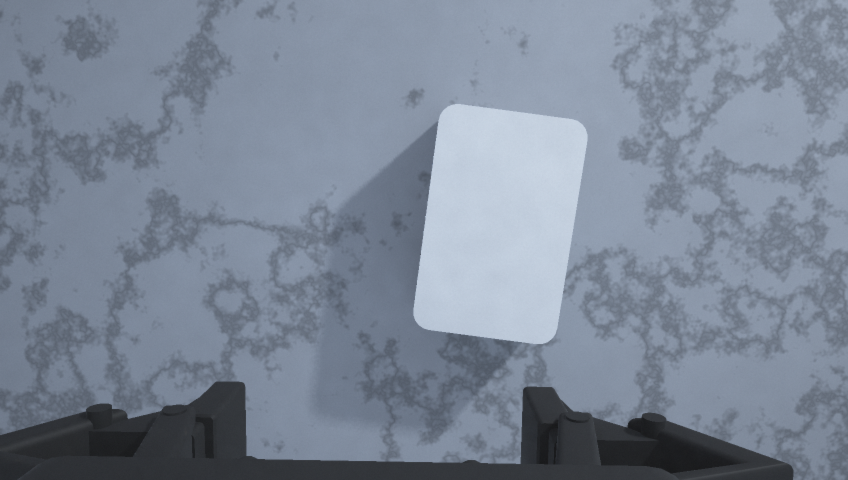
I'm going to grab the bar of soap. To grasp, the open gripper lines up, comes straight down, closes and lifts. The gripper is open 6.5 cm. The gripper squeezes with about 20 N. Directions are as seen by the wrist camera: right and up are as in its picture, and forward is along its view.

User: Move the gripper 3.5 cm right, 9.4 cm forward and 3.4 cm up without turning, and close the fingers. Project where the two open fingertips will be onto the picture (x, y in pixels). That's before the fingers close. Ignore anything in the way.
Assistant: (405, 266) and (569, 268)

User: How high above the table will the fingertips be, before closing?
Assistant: 1.6 cm

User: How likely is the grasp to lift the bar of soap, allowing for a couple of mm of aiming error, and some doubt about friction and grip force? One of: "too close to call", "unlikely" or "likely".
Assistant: likely

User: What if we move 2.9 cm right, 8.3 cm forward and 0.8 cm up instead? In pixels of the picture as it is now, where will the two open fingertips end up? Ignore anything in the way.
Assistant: (390, 334) and (562, 336)

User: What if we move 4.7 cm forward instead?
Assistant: (291, 379) and (496, 382)

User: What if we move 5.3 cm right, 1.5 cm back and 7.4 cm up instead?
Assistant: (478, 98) and (788, 102)

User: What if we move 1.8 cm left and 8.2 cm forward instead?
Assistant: (264, 357) and (436, 359)

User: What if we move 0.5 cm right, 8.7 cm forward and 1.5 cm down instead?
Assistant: (327, 391) and (496, 394)

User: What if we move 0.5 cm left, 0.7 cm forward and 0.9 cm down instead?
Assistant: (233, 454) and (494, 458)

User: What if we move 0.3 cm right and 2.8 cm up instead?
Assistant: (259, 309) and (533, 313)

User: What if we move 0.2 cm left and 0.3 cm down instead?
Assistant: (236, 440) and (510, 445)
